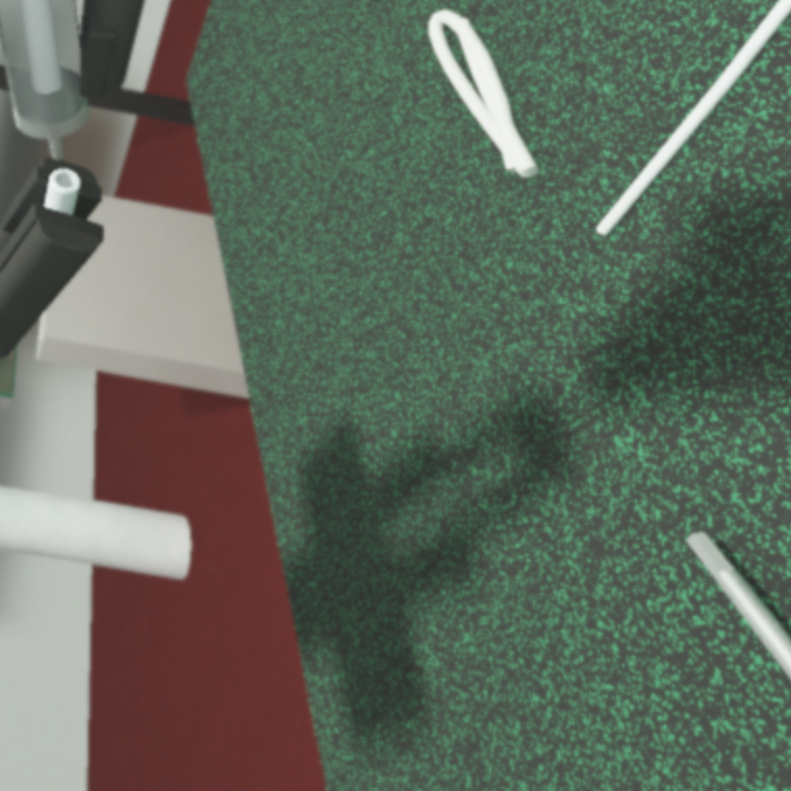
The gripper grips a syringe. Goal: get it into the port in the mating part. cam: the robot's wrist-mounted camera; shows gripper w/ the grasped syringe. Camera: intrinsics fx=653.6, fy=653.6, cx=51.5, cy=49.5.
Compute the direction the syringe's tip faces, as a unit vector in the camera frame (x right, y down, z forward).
[0.12, 0.85, 0.52]

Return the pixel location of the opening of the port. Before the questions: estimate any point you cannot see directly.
(65, 179)

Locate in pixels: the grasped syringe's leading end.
(58, 155)

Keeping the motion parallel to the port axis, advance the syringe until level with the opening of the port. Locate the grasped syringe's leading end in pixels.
(53, 177)

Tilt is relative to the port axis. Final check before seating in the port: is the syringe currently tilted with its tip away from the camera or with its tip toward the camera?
It is tilted with its tip 4.1° toward the camera.

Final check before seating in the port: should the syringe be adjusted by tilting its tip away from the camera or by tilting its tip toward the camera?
It should be adjusted by tilting its tip 4.1° away from the camera.

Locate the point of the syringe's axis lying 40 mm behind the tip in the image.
(38, 26)

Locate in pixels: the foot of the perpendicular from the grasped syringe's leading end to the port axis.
(70, 158)

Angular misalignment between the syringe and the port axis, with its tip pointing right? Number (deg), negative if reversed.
15.3

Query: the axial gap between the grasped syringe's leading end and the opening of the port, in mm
8.8 mm
